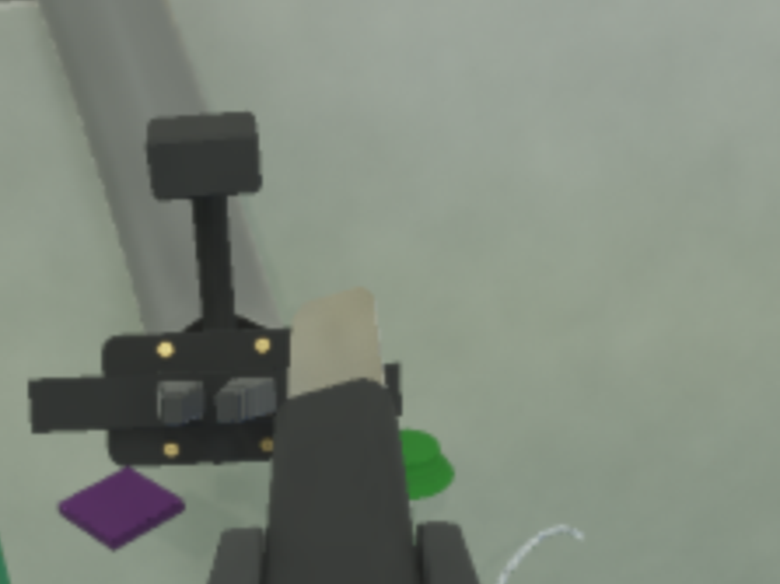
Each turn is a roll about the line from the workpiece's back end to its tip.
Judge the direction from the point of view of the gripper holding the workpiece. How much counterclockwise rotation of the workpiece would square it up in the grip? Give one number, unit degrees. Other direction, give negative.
-15
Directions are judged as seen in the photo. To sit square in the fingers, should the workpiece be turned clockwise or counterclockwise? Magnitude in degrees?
15° clockwise
